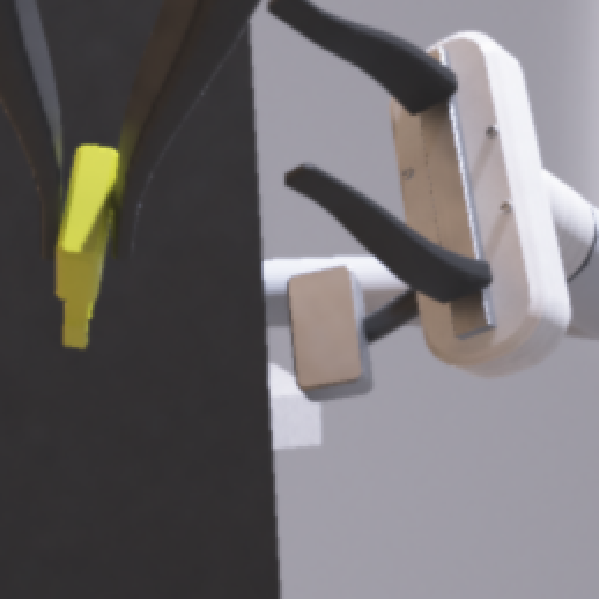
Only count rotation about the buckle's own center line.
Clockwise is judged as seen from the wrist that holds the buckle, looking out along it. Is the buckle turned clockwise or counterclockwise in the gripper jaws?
clockwise

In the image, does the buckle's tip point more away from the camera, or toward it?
away
